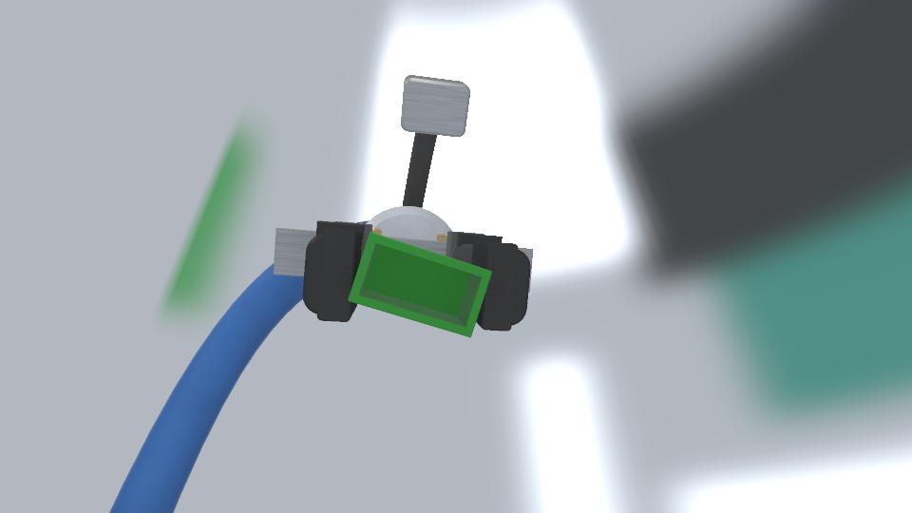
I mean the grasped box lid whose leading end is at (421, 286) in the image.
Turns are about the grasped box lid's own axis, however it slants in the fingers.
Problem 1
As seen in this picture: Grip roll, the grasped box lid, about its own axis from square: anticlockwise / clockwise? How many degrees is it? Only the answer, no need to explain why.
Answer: Clockwise, 13°
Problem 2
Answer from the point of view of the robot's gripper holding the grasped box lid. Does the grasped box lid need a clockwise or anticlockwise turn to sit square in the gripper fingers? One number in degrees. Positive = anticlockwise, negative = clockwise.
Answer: -13
